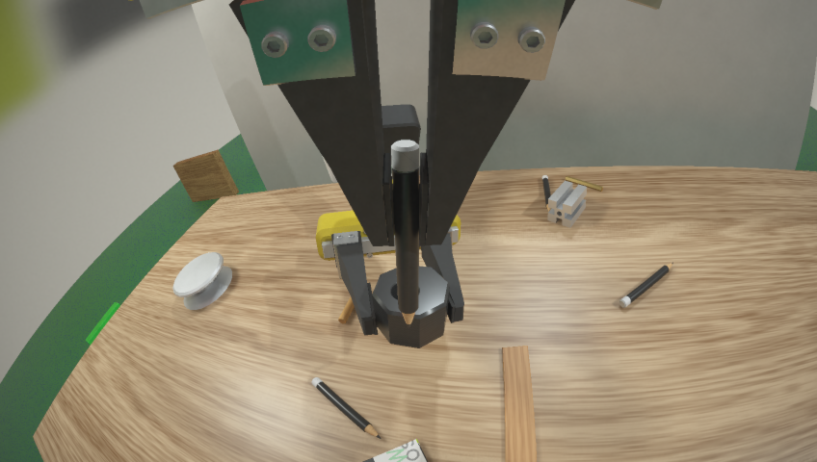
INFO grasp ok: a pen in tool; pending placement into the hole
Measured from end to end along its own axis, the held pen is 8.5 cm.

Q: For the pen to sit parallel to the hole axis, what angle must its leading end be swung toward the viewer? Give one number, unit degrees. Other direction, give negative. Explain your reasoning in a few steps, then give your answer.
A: If it were straight, the pen would be seen about 39° from end-on
It's seen about 39° from end-on
Its back end leans 39 - 39 = 0°
=> 0
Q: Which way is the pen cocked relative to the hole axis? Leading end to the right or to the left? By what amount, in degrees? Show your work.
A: Leading end at (408, 327)
50 mm back along its center line: (406, 237)
If it were straight, that would be at (407, 237)
The difference has a component of 0.1 px to the left
At about 2.82 px/mm, that's 0.1 / 2.82 = 0.0 mm
Its back end leans asin(0.0 / 50) = 0° that way
=> 0°
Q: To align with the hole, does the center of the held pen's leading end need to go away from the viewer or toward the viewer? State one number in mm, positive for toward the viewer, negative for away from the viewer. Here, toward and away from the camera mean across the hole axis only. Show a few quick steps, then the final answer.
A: Leading end at (408, 327), hole at (405, 290)
Gap along the axis ≈ 0.2 mm
Pushed straight in, it lands at (408, 327)
Its miss has a component of 36.9 px toward the viewer
Scale that way ≈ 1.54 px/mm
Offset = 36.9 / 1.54 = 24.0 mm
=> -24.0
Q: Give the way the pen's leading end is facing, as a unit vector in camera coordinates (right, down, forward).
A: [0.01, 0.82, 0.57]
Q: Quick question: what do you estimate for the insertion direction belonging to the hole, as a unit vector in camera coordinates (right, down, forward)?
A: [0.01, 0.82, 0.57]
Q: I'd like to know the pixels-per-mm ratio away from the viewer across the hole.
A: 1.4
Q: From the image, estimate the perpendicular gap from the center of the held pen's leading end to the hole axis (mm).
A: 24.0
